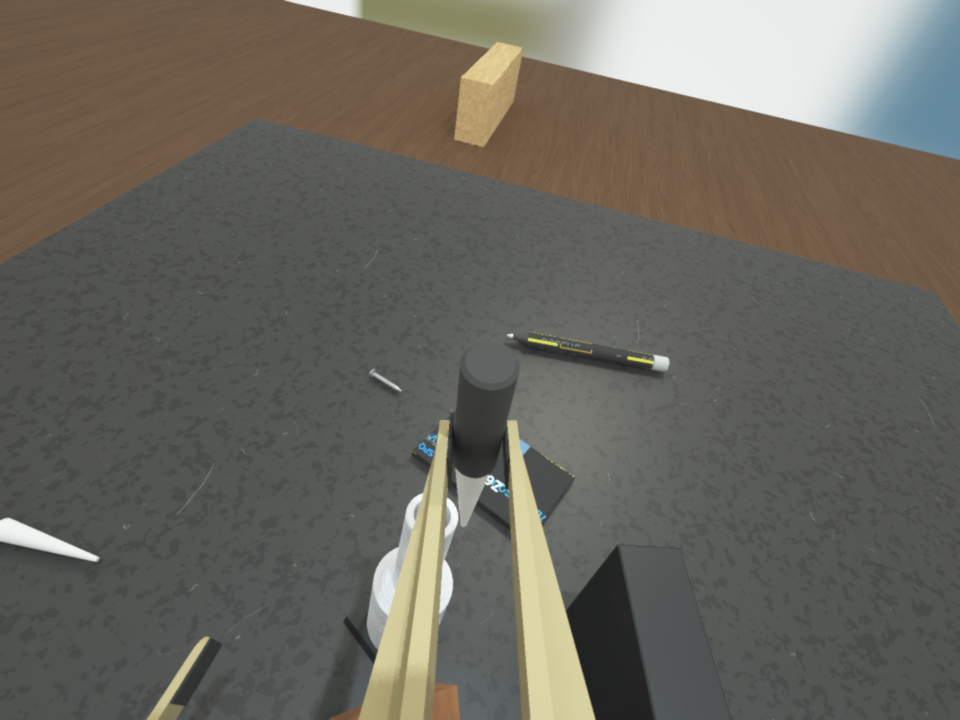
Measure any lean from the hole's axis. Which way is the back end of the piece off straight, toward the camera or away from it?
Toward the camera, by 13°.
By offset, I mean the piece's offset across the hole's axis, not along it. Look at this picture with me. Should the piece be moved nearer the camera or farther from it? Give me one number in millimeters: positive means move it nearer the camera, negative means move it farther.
-5 mm
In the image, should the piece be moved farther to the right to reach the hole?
No
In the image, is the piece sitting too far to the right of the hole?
Yes
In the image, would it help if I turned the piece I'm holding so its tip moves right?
No
